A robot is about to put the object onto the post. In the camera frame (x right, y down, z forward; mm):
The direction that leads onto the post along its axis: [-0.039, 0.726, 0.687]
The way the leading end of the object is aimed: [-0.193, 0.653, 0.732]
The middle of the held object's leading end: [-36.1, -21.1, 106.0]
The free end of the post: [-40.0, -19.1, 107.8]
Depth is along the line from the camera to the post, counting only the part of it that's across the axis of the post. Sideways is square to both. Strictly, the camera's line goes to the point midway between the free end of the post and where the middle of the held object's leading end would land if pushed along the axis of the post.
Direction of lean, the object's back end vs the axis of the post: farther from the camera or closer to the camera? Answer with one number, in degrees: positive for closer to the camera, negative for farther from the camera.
+7.7

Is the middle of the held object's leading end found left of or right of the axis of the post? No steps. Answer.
right

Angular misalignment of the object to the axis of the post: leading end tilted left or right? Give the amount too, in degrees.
left, 6.5 deg
